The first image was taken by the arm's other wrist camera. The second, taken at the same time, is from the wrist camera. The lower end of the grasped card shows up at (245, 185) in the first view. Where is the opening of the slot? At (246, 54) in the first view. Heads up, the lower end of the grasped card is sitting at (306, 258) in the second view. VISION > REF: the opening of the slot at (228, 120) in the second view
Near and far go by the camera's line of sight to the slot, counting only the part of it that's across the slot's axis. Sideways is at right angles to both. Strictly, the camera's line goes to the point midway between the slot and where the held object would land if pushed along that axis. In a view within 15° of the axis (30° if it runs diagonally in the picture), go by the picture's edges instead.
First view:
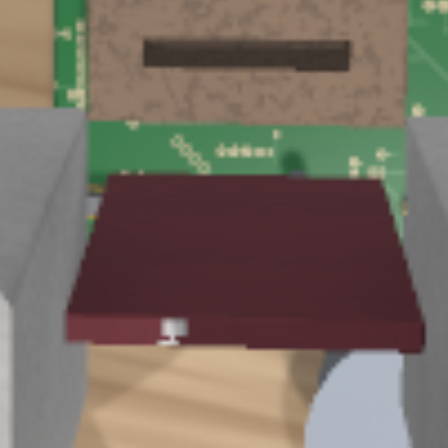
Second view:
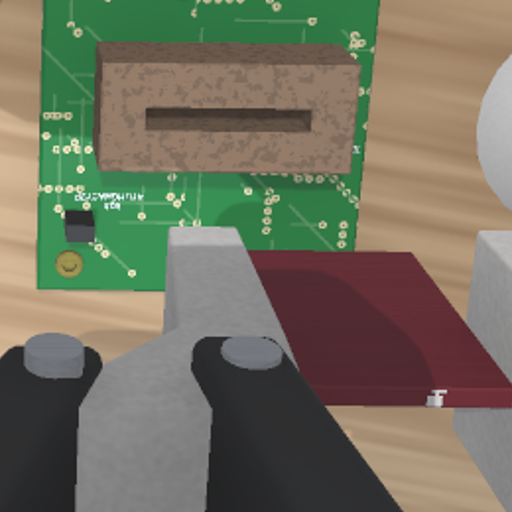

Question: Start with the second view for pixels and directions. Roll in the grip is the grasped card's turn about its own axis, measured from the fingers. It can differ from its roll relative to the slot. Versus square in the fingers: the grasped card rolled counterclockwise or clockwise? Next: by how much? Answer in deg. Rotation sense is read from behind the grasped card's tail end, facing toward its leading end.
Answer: 0 degrees
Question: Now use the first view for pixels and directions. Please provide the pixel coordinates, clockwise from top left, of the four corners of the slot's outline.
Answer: (143, 37), (350, 40), (350, 71), (143, 67)
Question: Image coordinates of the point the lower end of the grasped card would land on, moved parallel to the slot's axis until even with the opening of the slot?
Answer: (246, 54)
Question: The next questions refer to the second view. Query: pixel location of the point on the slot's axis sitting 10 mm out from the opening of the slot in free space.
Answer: (240, 140)
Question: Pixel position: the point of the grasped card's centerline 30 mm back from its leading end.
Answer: (378, 386)
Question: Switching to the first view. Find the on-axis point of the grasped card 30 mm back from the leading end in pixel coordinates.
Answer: (243, 322)
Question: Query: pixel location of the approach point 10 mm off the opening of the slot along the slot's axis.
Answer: (246, 72)
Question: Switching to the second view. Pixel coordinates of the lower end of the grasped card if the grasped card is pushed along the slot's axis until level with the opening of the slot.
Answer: (228, 120)
